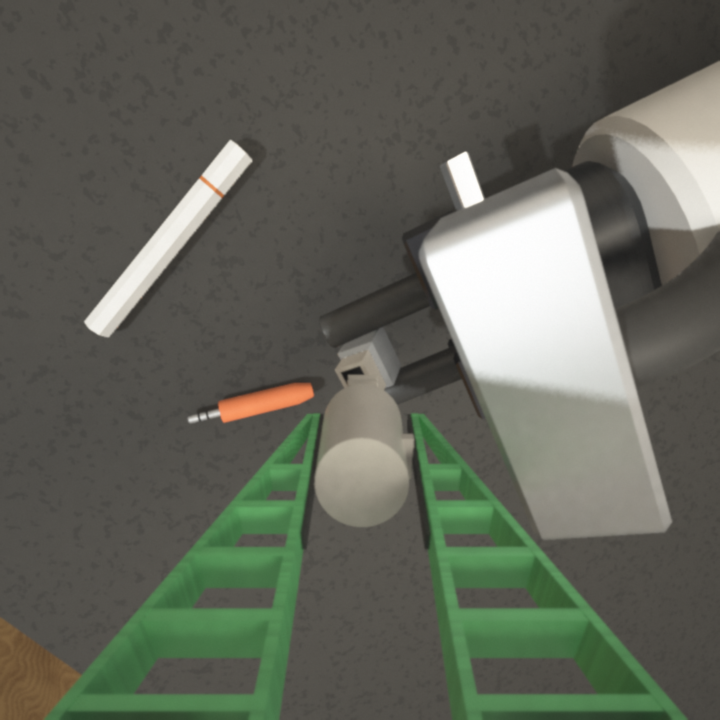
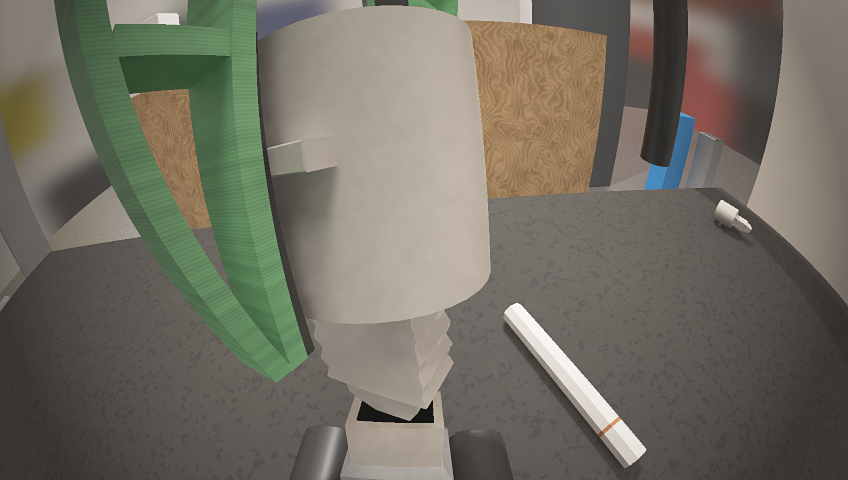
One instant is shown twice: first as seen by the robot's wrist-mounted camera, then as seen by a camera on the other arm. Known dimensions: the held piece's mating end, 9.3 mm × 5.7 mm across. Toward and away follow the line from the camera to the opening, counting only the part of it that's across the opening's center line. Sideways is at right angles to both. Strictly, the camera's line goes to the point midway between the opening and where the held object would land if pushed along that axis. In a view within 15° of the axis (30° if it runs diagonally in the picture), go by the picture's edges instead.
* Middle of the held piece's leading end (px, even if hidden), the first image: (362, 383)
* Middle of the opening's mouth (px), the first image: (357, 383)
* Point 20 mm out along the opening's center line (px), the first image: (336, 423)
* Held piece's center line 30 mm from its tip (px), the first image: (362, 453)
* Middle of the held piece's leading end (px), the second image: (397, 407)
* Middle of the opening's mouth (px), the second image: (396, 408)
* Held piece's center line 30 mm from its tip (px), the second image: (351, 161)
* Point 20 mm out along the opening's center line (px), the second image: (392, 268)
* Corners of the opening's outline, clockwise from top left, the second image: (363, 394), (432, 396), (434, 423), (356, 420)
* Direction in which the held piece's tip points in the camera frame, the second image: [0.11, 0.95, 0.29]
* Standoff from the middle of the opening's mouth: 2.1 mm
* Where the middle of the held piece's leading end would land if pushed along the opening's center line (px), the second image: (398, 419)
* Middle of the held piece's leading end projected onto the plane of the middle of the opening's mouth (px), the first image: (364, 380)

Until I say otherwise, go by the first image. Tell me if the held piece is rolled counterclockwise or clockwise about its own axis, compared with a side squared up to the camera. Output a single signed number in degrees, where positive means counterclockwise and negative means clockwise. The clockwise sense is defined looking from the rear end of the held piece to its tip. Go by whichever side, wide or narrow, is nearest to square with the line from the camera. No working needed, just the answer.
1

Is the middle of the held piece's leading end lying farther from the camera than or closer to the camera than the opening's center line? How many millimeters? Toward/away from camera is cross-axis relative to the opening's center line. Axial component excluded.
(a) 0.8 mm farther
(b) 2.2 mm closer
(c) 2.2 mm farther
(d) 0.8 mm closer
b

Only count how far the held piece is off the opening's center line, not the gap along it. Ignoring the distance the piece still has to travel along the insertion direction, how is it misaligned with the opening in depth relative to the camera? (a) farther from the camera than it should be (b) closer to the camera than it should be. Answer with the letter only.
b

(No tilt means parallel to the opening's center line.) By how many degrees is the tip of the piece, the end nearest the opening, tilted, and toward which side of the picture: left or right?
13° to the left

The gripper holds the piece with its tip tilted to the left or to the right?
The tip is tilted to the left.

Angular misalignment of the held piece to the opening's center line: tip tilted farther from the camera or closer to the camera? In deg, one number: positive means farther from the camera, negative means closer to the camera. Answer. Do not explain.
6

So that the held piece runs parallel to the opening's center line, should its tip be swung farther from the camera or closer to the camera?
Closer

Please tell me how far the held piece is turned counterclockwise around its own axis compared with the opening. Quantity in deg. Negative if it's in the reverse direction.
-26

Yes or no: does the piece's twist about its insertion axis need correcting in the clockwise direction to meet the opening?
No

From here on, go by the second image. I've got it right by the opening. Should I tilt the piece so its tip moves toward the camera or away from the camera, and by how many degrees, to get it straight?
Tip toward the camera, 12°
